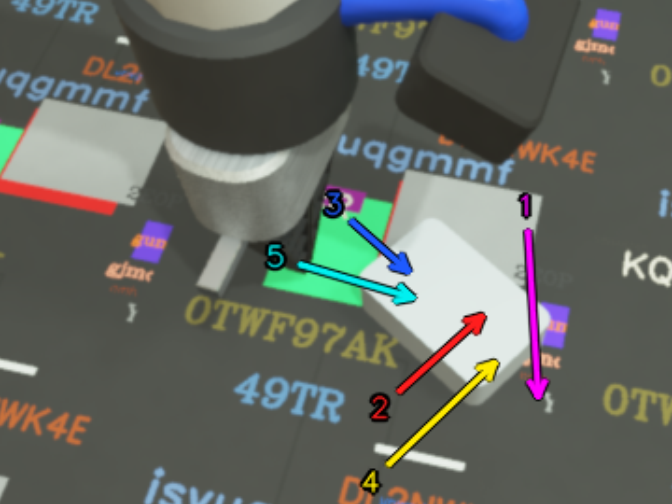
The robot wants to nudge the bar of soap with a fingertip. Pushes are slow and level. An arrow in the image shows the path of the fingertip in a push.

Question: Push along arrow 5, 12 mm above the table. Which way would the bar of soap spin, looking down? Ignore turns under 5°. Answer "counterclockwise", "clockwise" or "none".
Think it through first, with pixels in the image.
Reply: The push goes from (300, 264) to (412, 297).
In the image, it goes mostly right.
The center of mass is at (452, 310).
The push's line passes through the center of mass.
Pushing right, through the center of mass, slides it with almost no turn.
Answer: none
